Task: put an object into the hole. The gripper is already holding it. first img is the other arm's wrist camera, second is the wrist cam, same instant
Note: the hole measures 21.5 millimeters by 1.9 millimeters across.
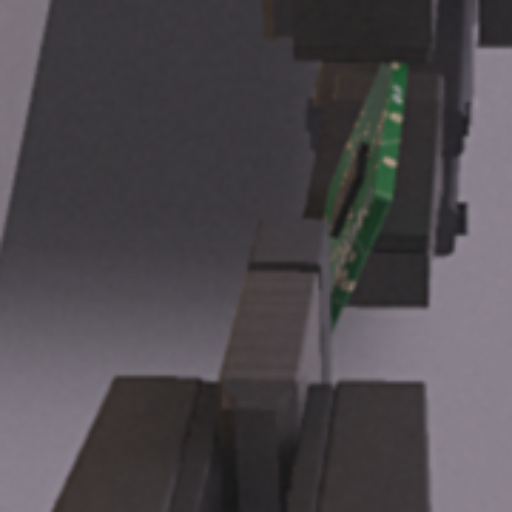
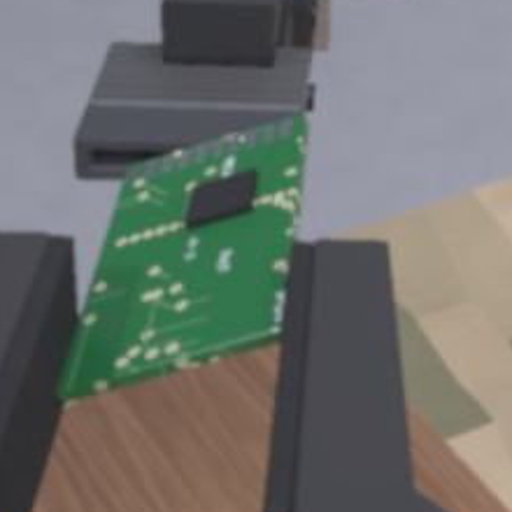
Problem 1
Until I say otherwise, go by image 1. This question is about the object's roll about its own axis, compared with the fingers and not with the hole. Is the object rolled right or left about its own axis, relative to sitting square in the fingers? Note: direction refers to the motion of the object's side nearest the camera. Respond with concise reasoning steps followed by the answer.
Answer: Across its tip, its midline runs from (331, 291) to (348, 297)
Square in the fingers, that would run from (331, 294) to (349, 294)
So it's rolled about 21° right
Answer: Right
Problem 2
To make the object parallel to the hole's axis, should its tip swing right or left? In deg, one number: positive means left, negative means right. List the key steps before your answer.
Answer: Tip at (340, 294)
30 mm back along its center line: (366, 133)
If it were straight, that would be at (366, 133)
The difference has a component of 0.0 px right
At about 9.57 px/mm, that's 0.0 / 9.57 = 0.0 mm
Its tail end leans asin(0.0 / 30) = 0° that way
Answer: 0
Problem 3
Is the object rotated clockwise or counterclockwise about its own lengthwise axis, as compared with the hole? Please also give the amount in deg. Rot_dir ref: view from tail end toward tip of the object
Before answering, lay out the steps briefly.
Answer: Across its tip, its midline runs from (331, 291) to (348, 297)
Matched to the hole, that would run from (331, 294) to (349, 294)
So it's rolled about 21° counterclockwise
Answer: 21 degrees counterclockwise
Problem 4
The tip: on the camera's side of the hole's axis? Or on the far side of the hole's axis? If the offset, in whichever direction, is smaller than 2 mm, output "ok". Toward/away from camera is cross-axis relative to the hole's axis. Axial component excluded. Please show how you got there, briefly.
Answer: Image 1: tip at (340, 294), hole at (297, 341)
Image 2: tip at (218, 144), hole at (186, 162)
Let g be the gap along the axis, d the offset away from image 1's camera, and s the offset to the right in image 1
s ≈ 2.9 mm
In image 1 it looks 4.6 mm out along the axis: 0.59 g - 0.81 d + 0.01 s = 4.6
In image 2 it looks -2.7 mm out along the axis: 0.57 g + 0.31 d - 0.76 s = -2.7
Solving: g = 1.6 mm, d = -4.5 mm
Answer: Camera's side
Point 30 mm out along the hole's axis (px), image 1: (330, 172)
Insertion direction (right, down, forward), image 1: [0.00, 0.40, -0.92]
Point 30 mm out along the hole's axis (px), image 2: (141, 342)
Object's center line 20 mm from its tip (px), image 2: (194, 256)
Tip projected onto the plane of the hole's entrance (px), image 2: (220, 136)
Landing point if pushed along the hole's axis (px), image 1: (338, 305)
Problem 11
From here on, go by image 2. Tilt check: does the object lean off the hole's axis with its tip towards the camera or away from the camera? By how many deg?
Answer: 0 degrees
